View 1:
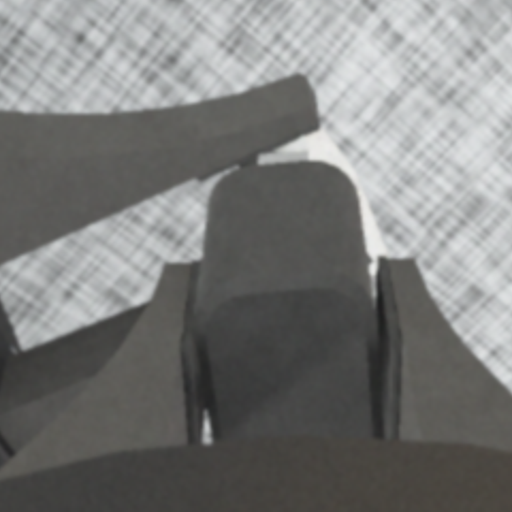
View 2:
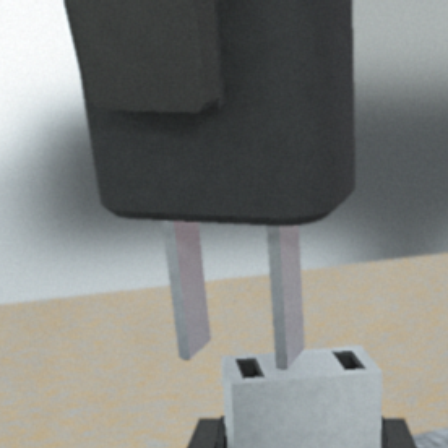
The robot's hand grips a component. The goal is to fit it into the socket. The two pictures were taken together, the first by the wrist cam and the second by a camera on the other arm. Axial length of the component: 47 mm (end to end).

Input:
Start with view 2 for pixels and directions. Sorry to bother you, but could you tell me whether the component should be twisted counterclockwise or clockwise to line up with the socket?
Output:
Counterclockwise
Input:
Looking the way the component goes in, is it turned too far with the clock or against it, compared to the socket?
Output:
With it
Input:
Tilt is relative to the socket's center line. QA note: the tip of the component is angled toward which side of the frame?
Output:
Right
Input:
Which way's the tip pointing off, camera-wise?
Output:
Away from the camera.
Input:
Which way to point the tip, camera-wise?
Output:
Toward the camera.
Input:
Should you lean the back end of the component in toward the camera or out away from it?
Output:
away
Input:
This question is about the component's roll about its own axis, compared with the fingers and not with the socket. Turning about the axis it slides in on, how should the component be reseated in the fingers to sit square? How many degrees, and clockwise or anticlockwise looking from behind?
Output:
4 degrees clockwise
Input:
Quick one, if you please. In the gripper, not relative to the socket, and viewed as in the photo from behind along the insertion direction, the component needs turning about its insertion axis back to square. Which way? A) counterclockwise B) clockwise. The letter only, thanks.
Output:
B
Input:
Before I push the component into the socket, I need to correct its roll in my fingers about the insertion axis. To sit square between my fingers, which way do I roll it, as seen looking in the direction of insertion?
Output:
Clockwise
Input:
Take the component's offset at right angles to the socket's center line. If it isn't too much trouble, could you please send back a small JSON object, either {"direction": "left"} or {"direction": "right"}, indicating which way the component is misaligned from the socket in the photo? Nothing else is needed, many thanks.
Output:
{"direction": "left"}
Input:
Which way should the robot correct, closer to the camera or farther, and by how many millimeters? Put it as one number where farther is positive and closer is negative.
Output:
+1.2 mm
